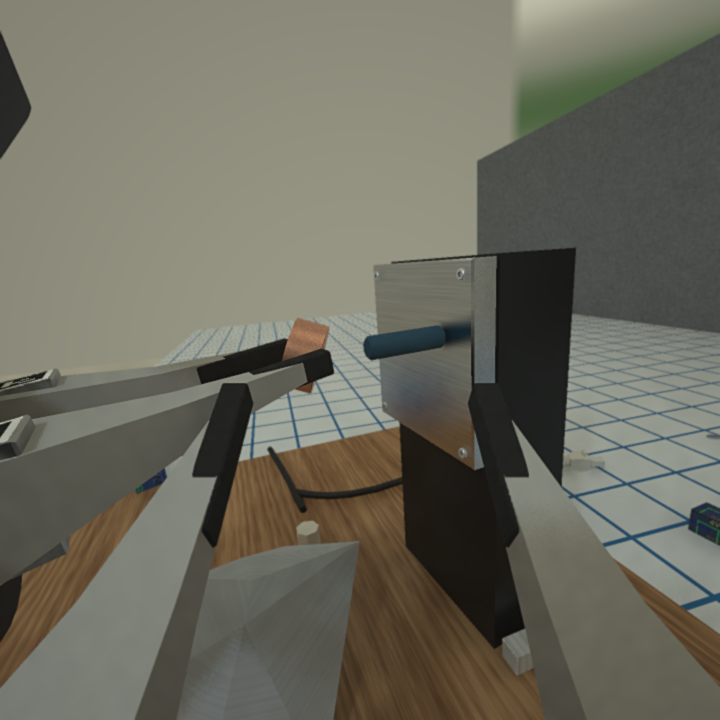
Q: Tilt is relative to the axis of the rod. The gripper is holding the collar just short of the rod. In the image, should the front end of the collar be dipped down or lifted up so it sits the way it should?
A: up
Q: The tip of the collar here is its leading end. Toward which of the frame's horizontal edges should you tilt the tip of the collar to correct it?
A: Toward the top edge
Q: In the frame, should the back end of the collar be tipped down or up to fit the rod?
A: down
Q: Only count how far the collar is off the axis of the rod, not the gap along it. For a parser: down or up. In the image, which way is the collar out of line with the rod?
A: down
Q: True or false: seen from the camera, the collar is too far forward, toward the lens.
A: True
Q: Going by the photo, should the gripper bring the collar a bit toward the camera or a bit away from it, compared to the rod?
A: A bit away from the camera, 7.5 mm.
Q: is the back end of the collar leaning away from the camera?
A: yes
